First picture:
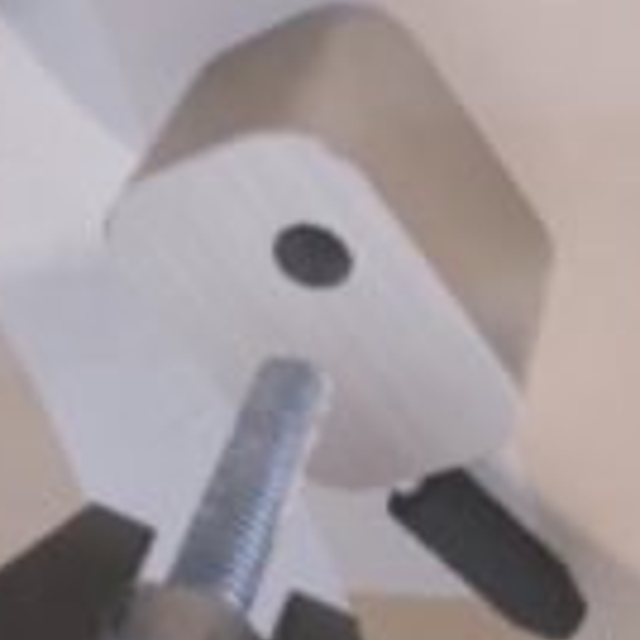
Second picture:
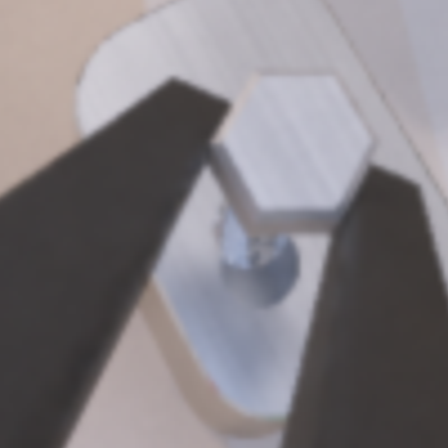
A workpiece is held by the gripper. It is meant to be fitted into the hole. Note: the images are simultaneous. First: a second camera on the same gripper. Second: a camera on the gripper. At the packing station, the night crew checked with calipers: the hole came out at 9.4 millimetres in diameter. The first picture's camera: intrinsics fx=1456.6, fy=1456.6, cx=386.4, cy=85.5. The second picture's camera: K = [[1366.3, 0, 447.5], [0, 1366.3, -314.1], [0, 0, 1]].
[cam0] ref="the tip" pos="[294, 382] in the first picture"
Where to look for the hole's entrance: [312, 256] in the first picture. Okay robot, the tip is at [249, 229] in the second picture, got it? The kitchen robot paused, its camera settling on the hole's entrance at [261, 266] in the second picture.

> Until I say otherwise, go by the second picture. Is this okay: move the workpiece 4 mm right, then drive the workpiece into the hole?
Yes. It's already straight, so go ahead.
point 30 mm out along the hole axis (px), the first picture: [225, 454]
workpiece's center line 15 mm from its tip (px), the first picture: [248, 495]
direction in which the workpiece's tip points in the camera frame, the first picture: [0.23, -0.53, 0.82]
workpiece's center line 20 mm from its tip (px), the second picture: [272, 187]
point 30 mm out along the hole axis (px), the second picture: [296, 212]
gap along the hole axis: 19 mm
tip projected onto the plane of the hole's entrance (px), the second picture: [231, 262]
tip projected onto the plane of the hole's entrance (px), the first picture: [342, 263]
